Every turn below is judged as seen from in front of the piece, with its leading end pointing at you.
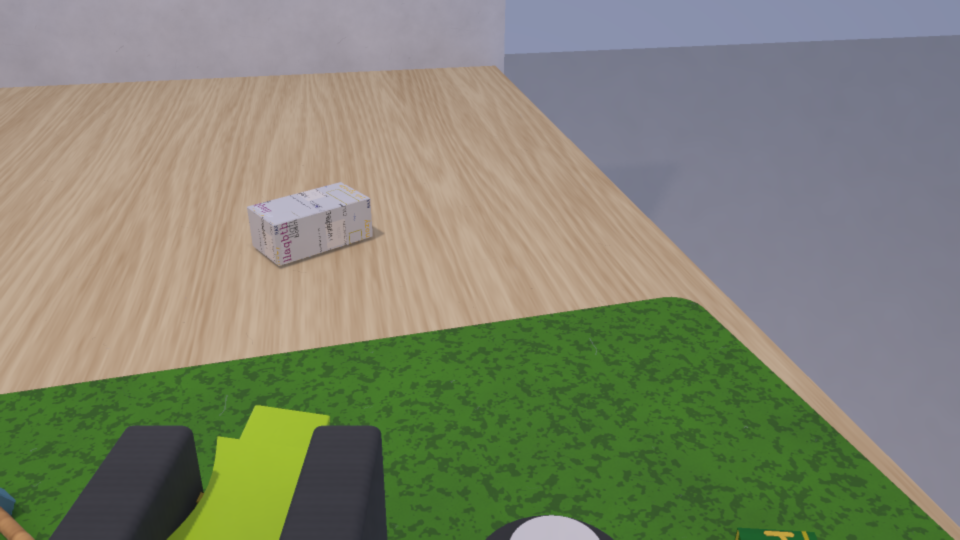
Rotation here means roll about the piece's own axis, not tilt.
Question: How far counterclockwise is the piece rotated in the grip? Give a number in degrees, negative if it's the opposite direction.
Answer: 10
